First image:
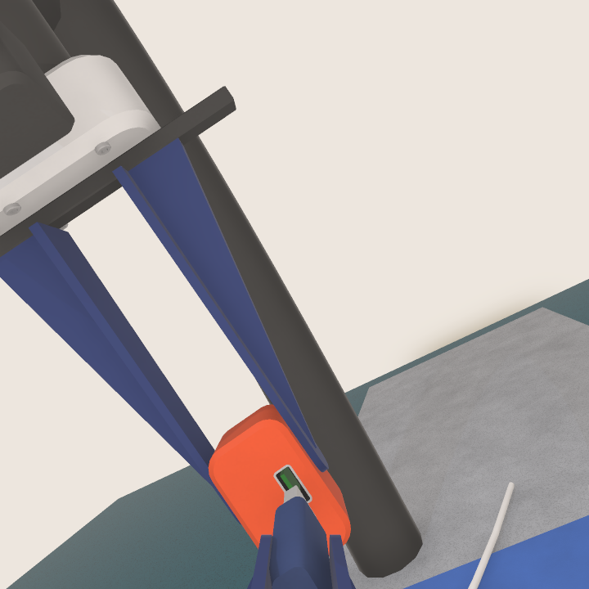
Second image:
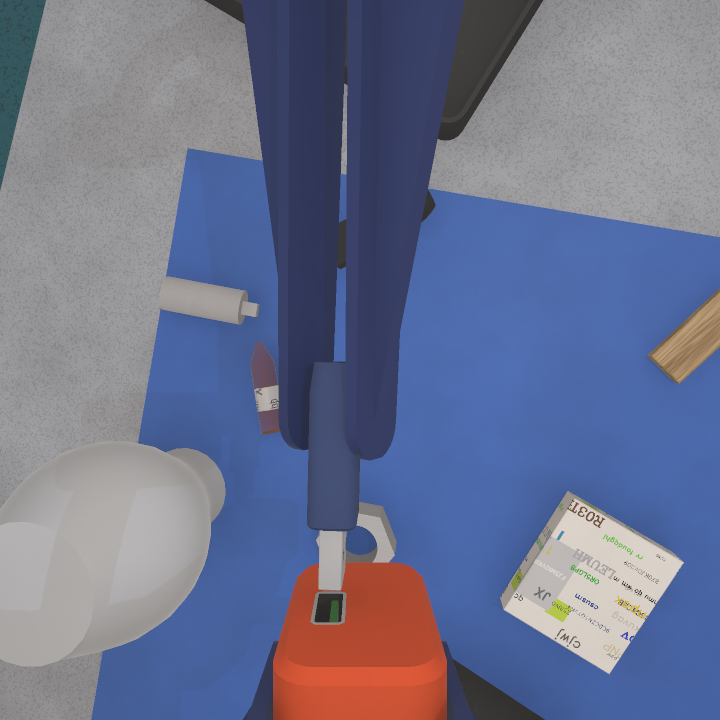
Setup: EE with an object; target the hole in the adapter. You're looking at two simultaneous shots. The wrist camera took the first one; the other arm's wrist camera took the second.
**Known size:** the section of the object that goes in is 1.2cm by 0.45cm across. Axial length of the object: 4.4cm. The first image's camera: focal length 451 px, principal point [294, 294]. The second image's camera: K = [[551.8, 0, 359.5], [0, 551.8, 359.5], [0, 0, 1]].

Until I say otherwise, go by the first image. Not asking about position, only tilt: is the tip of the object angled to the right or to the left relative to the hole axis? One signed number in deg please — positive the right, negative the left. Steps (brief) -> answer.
Tip at [300, 505]
30 mm back along its center line: [301, 561]
If it were straight, that would be at [303, 560]
The difference has a component of 2.8 px to the left
At about 4.18 px/mm, that's 2.8 / 4.18 = 0.7 mm
Its rear end leans asin(0.7 / 30) = 1° that way, so its tip points to the right
Answer: 1

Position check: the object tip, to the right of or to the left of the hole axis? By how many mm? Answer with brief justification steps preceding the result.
Tip at [300, 505], hole at [292, 487]
Gap along the axis ≈ 3.8 mm
Pushed straight in, it lands at [300, 499]
Its miss has a component of 6.9 px to the right
Scale that way ≈ 3.18 px/mm
Offset = 6.9 / 3.18 = 2.2 mm
Answer: 2.2 mm right

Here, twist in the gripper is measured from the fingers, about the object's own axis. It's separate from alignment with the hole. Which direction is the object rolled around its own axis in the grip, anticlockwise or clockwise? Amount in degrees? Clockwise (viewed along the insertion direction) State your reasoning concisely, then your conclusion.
Across its tip, its midline runs from [294, 509] to [306, 501]
Square in the fingers, that would run from [293, 505] to [308, 505]
So it's rolled about 32° anticlockwise
Answer: 32° anticlockwise

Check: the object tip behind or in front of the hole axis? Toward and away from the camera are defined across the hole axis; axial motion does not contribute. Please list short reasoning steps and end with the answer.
The first image: tip at [300, 505], hole at [292, 487]
The second image: tip at [332, 578], hole at [329, 607]
Let g be the gap along the axis, d the offset away from the first image's camera, and s the offset to the right in the first image
s ≈ 2.2 mm
In the first image it looks 5.2 mm out along the axis: 0.37 g + 0.93 d - 0.02 s = 5.2
In the second image it looks 5.3 mm out along the axis: 0.91 g + 0.34 d + 0.24 s = 5.3
Solving: g = 3.7 mm, d = 4.2 mm
Answer: Behind

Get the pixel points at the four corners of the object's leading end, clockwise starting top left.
[284, 492], [296, 484], [317, 518], [304, 525]

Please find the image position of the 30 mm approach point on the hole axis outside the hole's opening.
[293, 535]

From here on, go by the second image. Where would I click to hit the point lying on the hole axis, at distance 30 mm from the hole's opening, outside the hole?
[329, 453]

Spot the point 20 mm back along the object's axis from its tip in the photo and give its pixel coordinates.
[334, 480]

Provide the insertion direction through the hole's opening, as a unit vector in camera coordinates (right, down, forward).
[0.00, 1.00, 0.01]

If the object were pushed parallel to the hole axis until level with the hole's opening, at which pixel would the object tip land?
[332, 596]
